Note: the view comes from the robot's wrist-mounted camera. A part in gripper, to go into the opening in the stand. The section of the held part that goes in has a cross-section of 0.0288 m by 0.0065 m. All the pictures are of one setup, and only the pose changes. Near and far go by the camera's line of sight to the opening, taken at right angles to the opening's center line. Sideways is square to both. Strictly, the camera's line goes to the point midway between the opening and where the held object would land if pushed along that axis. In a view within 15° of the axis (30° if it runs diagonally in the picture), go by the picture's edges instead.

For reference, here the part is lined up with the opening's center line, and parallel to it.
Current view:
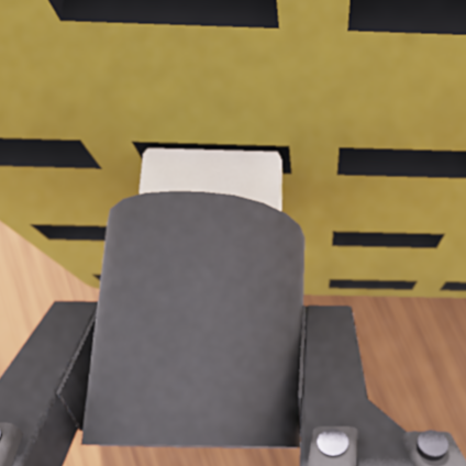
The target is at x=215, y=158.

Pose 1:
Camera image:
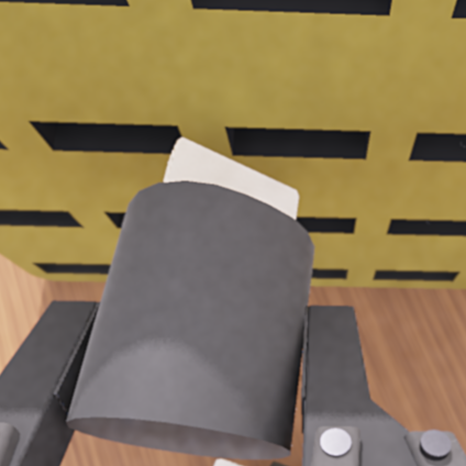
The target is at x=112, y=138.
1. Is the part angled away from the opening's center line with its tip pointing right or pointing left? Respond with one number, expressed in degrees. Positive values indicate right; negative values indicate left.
7

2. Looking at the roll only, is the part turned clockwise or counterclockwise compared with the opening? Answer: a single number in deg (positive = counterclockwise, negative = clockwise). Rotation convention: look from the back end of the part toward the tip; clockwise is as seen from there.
-30

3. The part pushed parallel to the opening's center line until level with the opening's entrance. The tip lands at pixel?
x=239, y=141

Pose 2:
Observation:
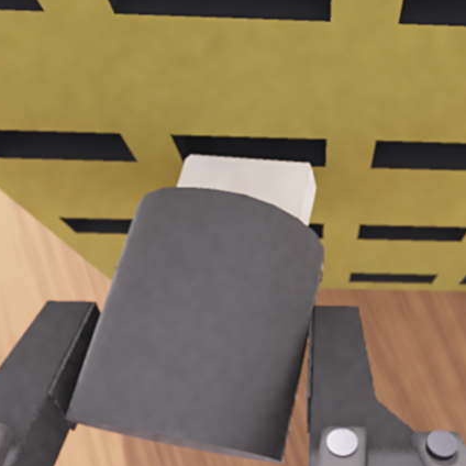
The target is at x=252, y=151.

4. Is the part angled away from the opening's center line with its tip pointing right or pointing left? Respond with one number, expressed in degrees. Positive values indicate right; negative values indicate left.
10

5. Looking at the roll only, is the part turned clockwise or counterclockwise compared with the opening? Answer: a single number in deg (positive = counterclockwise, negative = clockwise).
9

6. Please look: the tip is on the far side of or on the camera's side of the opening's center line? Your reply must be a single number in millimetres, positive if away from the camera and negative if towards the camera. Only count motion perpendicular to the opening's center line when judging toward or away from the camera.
2

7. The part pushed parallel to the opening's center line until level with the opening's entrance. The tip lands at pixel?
x=253, y=158

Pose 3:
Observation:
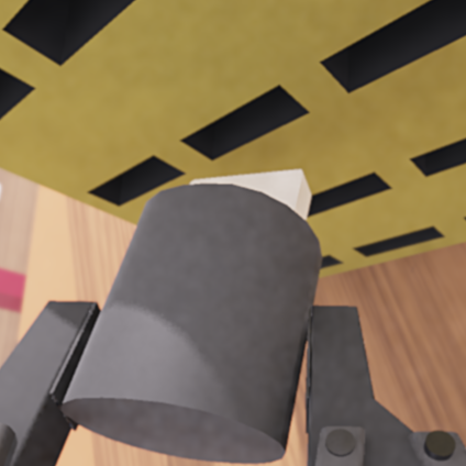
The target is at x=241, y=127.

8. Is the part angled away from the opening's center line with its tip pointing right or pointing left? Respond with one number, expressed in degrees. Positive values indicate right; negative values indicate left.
10

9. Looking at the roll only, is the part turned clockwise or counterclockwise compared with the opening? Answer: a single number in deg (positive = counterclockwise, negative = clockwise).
-20

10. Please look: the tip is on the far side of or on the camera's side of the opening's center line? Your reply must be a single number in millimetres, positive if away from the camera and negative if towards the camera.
3

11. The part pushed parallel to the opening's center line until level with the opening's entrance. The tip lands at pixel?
x=253, y=135

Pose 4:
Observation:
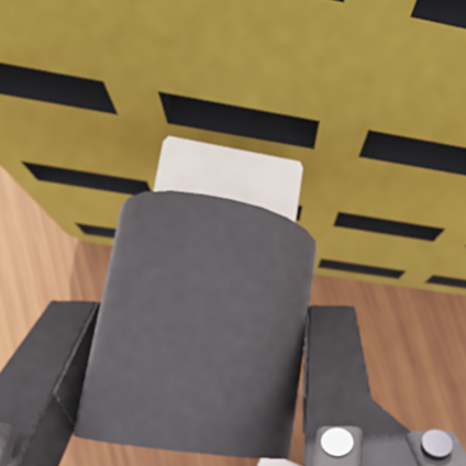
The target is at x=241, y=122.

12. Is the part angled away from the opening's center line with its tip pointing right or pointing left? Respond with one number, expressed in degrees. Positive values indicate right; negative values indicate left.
1

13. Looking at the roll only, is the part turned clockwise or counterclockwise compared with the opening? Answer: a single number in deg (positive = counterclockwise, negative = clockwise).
0

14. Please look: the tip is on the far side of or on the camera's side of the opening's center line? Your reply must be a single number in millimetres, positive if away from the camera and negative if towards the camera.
2

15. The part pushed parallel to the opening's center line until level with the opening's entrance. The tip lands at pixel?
x=240, y=128

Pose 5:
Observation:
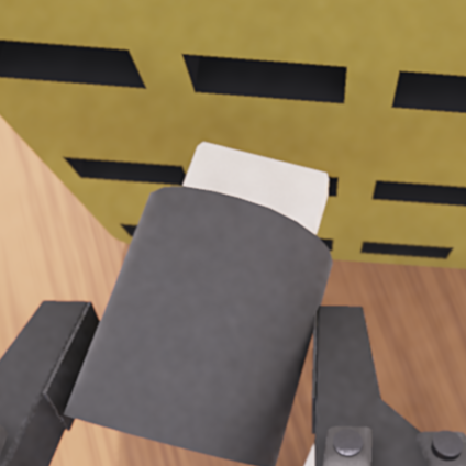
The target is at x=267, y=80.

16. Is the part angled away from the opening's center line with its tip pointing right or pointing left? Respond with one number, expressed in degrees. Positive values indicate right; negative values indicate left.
11

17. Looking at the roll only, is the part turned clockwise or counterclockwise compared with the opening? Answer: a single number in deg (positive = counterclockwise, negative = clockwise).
0

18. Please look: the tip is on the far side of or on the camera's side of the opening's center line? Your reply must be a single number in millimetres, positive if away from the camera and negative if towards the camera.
9

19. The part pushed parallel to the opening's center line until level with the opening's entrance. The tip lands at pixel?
x=271, y=110

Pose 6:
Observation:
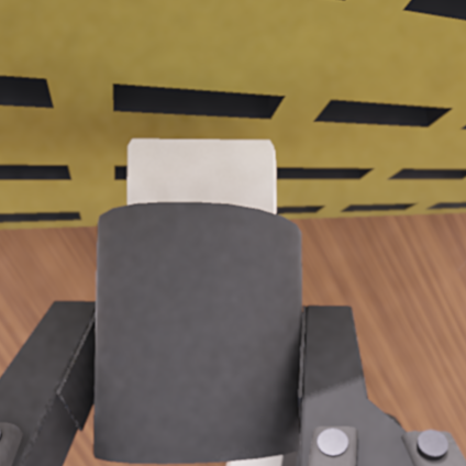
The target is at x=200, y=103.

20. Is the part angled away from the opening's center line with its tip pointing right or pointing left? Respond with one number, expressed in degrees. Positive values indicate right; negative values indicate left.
8

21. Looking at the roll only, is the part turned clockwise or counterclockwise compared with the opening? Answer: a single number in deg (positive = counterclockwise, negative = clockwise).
21

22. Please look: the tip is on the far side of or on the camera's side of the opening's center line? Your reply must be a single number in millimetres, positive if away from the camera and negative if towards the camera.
2

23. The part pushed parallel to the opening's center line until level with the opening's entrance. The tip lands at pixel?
x=199, y=109

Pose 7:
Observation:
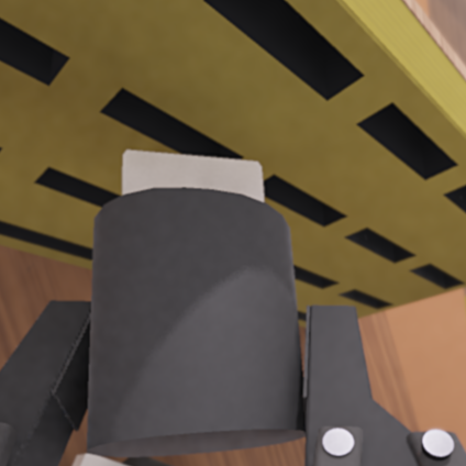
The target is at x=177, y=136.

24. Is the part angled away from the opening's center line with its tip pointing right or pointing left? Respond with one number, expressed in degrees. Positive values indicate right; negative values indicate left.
-3

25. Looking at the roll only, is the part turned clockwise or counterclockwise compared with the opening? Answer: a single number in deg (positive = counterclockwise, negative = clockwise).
33

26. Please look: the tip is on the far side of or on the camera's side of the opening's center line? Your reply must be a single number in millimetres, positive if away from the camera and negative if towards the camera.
-8

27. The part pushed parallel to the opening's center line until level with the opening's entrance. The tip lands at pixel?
x=195, y=117
